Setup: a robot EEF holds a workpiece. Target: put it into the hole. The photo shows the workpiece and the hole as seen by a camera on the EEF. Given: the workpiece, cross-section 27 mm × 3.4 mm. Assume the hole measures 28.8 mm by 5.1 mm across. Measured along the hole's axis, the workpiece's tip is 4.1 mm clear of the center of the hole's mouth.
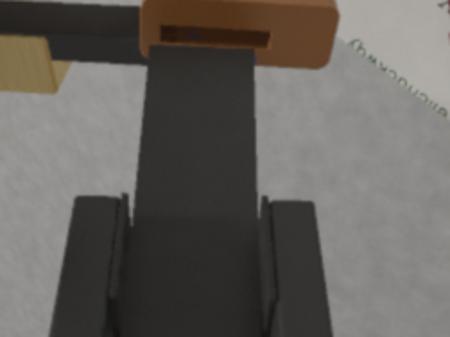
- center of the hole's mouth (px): (215, 37)
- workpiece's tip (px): (201, 51)
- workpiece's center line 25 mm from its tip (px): (199, 121)
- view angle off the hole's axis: 31 degrees
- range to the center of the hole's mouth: 18.9 cm
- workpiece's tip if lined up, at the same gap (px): (215, 46)
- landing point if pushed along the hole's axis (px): (201, 42)
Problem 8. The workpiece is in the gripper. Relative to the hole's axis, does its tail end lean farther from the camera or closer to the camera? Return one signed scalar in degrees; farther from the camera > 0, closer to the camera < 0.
8
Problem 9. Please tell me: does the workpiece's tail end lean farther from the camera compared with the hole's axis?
yes
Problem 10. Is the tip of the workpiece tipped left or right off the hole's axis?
right
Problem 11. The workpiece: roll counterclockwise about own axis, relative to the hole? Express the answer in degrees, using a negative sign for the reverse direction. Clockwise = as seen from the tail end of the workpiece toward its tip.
3
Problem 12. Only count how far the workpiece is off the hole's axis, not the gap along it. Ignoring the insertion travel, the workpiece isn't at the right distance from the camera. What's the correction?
Bring it closer to the camera.
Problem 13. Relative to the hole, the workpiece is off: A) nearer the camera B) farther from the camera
B
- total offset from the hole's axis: 4 mm
